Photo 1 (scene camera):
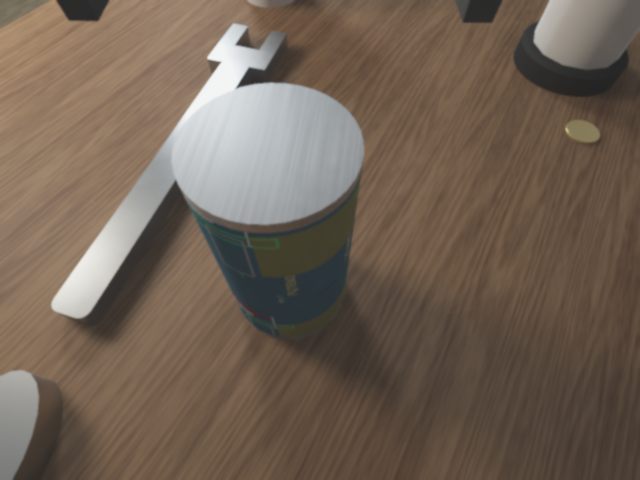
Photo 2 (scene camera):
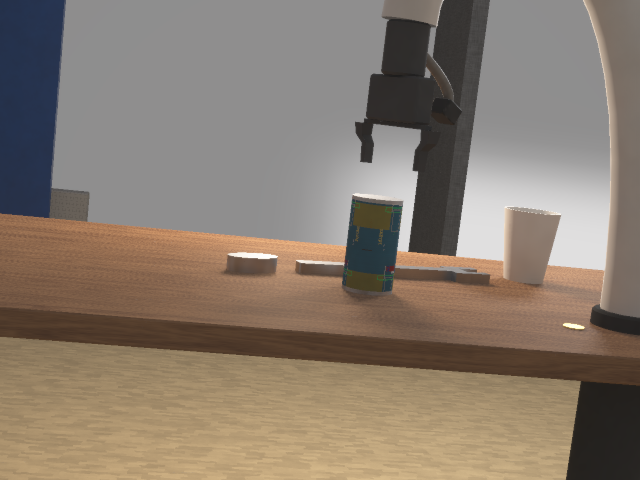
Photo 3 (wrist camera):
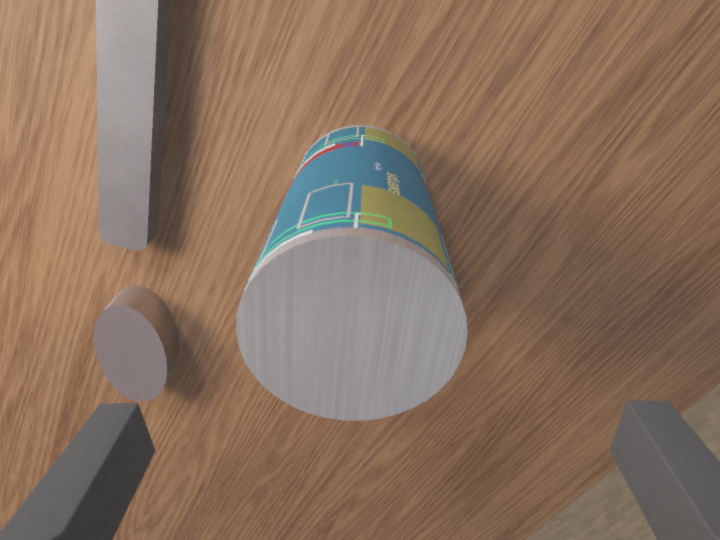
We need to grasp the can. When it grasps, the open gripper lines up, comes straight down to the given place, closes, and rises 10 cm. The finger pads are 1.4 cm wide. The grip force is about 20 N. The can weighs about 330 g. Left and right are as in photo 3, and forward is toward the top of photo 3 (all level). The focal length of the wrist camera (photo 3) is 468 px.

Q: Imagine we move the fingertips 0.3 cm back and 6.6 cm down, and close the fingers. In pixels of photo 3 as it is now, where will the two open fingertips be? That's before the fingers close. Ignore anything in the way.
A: (233, 274) and (522, 270)

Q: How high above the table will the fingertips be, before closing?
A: 9.7 cm

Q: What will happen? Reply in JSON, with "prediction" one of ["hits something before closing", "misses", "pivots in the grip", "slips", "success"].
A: {"prediction": "success"}
